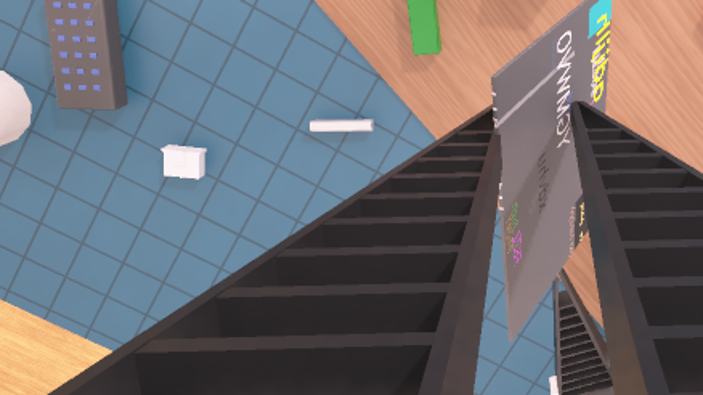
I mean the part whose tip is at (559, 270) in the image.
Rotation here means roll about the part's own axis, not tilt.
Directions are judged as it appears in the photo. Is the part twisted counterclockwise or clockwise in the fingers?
Clockwise
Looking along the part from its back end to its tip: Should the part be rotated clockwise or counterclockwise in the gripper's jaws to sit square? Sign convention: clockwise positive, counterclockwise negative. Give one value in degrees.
-32
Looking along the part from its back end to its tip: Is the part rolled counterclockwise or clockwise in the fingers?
Clockwise
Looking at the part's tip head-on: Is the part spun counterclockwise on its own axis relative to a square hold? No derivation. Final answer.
Yes
